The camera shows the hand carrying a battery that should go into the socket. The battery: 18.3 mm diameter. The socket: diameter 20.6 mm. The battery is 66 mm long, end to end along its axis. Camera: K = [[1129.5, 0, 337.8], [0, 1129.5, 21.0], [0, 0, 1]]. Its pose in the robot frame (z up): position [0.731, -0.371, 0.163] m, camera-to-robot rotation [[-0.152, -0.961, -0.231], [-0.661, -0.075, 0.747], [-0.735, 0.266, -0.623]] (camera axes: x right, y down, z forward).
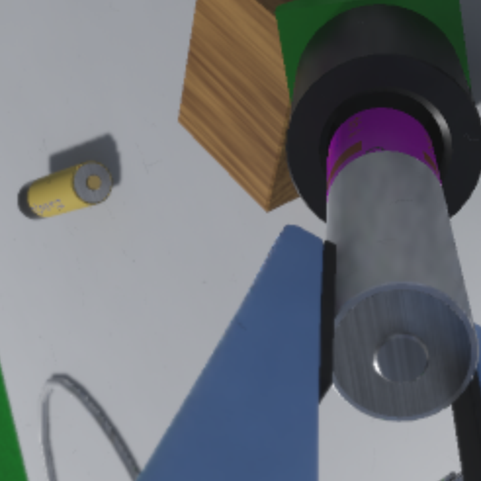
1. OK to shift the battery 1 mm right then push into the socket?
Yes. It's already straight, so go ahead.
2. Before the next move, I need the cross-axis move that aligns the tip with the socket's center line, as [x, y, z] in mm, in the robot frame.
[0.2, -0.6, -0.7]
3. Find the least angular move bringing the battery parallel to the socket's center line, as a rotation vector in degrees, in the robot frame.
[0, 0, 0]
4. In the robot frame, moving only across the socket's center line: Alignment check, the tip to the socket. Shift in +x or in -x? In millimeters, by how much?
0 mm
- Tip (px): (380, 157)
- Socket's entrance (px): (385, 150)
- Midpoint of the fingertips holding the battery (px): (388, 288)
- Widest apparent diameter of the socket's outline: 117 px
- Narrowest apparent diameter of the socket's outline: 110 px
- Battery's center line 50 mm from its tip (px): (394, 293)
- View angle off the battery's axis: 21°
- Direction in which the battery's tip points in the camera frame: [0.00, -0.24, 0.97]
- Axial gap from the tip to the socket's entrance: 3 mm
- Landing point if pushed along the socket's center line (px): (380, 152)
